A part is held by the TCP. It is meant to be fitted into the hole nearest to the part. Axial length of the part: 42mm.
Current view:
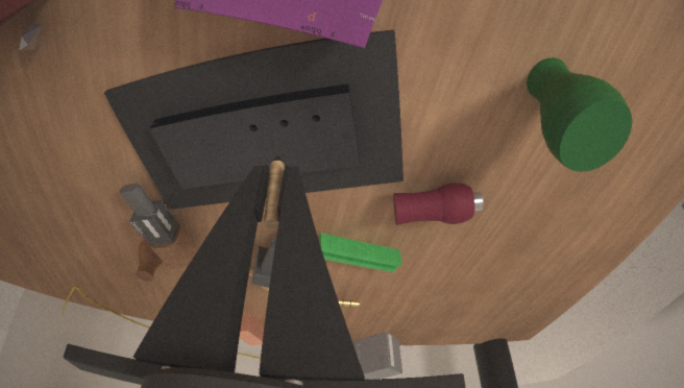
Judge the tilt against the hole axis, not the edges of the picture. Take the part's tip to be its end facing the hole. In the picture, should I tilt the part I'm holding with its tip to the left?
No

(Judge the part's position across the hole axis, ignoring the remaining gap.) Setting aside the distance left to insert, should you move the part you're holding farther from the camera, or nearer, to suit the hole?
Nearer

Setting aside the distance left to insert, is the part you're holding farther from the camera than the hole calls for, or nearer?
Farther

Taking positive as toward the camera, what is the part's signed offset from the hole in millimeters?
-2.8 mm
